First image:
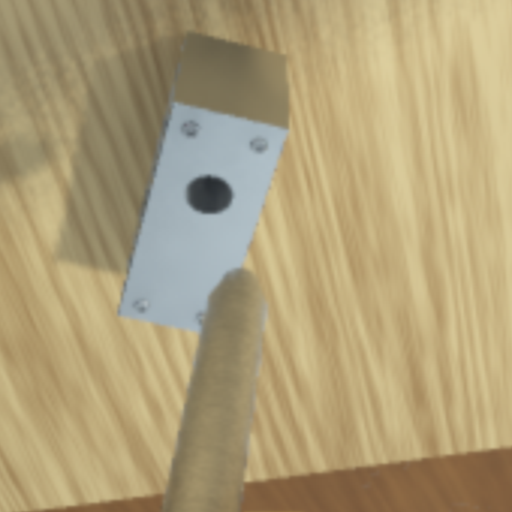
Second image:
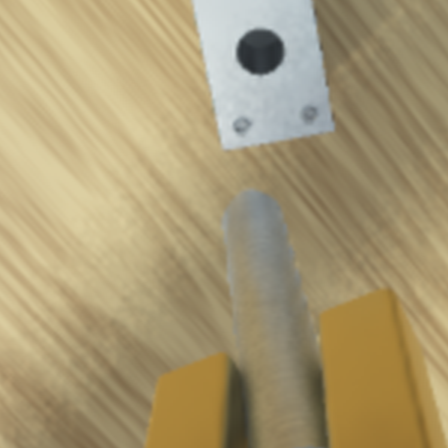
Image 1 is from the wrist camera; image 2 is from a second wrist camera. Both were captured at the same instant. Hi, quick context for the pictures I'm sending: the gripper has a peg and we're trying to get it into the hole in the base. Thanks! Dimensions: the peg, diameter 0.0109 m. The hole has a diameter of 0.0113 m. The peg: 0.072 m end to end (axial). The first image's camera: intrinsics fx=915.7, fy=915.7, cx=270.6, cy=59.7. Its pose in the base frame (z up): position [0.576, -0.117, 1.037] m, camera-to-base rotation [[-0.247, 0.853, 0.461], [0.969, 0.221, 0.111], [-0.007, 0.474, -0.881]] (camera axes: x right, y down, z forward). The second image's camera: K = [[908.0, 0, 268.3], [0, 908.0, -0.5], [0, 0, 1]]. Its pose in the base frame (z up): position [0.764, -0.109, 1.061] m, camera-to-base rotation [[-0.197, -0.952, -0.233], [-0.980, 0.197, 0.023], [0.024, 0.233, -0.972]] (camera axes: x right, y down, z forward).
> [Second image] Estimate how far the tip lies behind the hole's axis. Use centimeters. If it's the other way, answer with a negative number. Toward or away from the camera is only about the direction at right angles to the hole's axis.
1.60
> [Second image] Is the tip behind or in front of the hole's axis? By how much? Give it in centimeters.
behind, 1.60 cm
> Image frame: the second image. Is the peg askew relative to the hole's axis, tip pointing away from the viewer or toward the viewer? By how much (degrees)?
away, 2°
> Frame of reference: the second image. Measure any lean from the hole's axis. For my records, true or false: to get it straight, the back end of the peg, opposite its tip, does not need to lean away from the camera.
False
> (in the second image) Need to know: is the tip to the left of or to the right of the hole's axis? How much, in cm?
left, 0.30 cm
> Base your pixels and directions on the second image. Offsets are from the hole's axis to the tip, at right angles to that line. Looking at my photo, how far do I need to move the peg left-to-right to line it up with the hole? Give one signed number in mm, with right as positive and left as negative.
+3.0 mm
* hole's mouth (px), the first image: (209, 195)
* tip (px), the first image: (241, 281)
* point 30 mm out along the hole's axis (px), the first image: (199, 283)
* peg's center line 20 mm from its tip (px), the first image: (226, 364)
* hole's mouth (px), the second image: (260, 51)
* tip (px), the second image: (250, 205)
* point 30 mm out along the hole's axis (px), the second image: (262, 96)
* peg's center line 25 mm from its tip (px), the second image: (263, 272)
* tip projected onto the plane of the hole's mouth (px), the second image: (249, 118)
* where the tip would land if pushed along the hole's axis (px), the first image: (248, 147)
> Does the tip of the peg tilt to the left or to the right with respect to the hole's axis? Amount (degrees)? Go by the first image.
right, 5°
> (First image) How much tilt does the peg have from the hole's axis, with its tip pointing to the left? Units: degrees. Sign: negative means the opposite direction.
-5
